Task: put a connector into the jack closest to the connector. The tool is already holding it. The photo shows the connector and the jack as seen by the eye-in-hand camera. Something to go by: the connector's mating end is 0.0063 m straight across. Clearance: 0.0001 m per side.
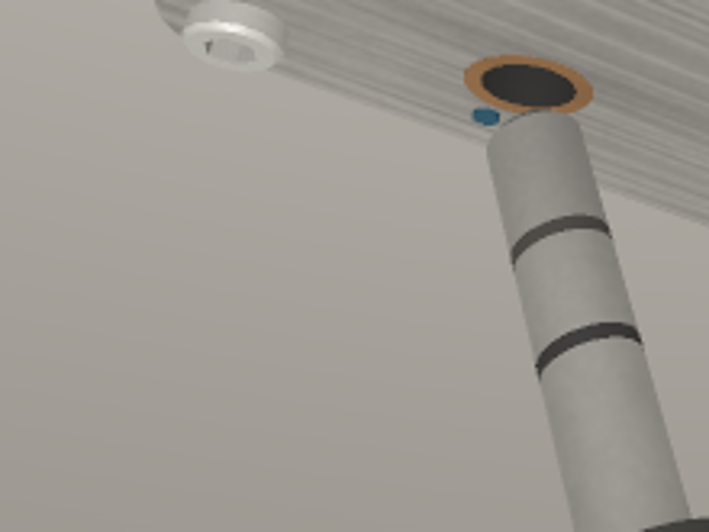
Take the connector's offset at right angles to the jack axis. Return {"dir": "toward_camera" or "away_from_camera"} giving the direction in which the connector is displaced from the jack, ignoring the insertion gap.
{"dir": "toward_camera"}
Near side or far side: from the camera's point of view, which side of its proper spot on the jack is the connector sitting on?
Near side
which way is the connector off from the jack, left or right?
right
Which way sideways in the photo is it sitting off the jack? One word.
right
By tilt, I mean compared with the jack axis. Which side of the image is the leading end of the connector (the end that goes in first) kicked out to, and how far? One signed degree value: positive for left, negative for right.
20.4°
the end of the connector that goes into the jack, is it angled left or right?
left
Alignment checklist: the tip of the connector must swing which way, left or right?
right
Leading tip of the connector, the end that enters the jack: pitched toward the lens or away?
Away
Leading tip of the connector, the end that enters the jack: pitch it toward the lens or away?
Toward the lens
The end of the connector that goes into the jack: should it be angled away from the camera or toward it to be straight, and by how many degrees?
Toward the camera, 13.6°
